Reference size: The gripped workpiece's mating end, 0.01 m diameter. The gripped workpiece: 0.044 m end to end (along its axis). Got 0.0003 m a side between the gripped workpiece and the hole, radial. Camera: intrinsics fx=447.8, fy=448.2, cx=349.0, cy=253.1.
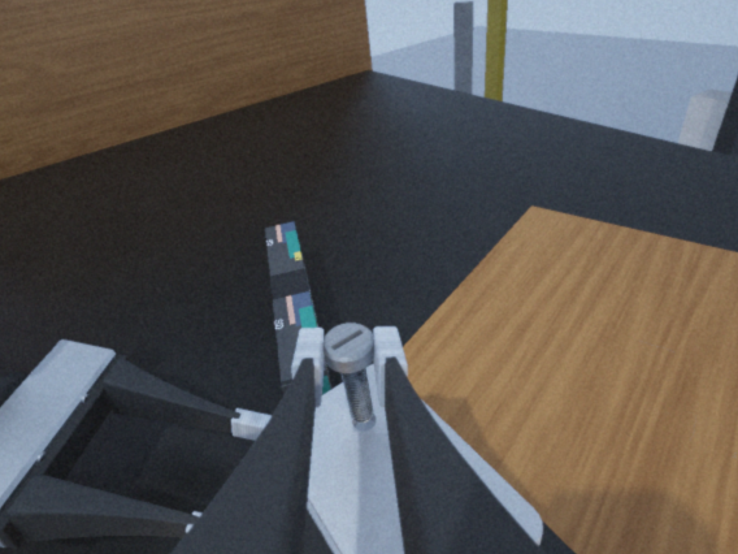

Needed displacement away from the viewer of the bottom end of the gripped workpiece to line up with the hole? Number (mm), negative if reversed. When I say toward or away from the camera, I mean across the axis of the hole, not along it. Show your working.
Bottom at (362, 413), hole at (364, 420)
Gap along the axis ≈ 8.8 mm
Pushed straight in, it lands at (364, 425)
Its miss has a component of 5.5 px toward the viewer
Scale that way ≈ 2.04 px/mm
Offset = 5.5 / 2.04 = 2.7 mm
Answer: 2.7
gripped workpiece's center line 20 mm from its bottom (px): (355, 382)
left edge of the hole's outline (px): (352, 422)
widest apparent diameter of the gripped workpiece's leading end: 23 px
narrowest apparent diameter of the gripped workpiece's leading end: 20 px
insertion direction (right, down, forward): [0.14, 0.81, 0.57]
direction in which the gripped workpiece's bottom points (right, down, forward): [0.14, 0.81, 0.57]
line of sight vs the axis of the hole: 35°
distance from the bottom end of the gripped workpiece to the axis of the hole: 2.7 mm
